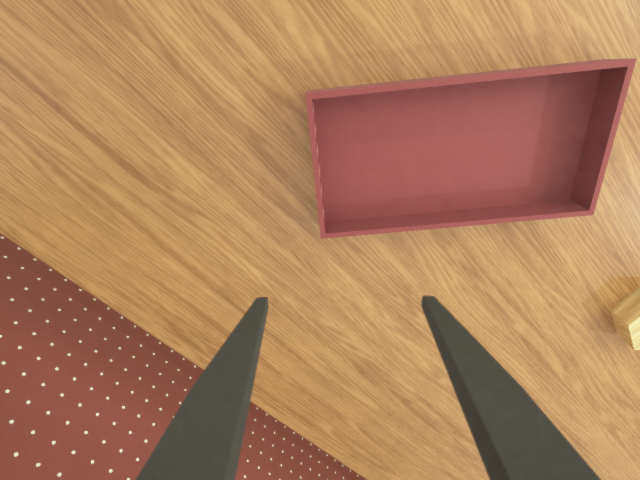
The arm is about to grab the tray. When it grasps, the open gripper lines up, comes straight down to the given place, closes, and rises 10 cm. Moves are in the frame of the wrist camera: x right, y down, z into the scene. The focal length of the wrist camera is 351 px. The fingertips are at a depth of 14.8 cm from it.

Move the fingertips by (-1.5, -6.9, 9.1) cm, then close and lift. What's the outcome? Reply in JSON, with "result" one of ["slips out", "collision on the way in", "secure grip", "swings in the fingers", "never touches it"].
{"result": "never touches it"}

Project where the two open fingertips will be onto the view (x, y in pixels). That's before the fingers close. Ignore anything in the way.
(265, 177) and (360, 176)

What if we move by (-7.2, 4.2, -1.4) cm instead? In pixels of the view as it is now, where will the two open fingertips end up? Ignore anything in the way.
(74, 416) and (244, 415)

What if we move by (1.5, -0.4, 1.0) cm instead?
(303, 288) and (447, 286)

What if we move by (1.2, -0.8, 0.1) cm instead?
(295, 281) and (448, 280)
